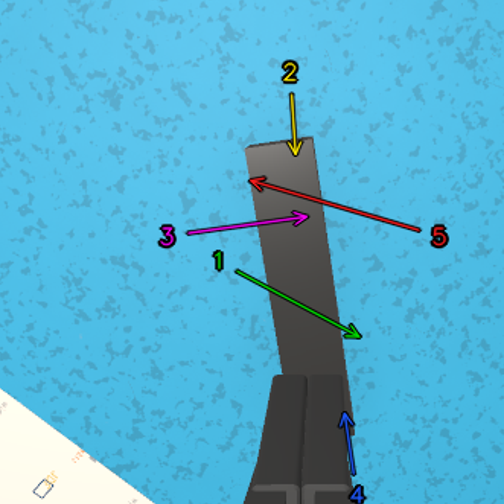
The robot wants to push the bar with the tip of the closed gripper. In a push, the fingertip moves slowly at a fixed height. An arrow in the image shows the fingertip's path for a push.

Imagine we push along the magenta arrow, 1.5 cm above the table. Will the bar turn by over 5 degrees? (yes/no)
yes
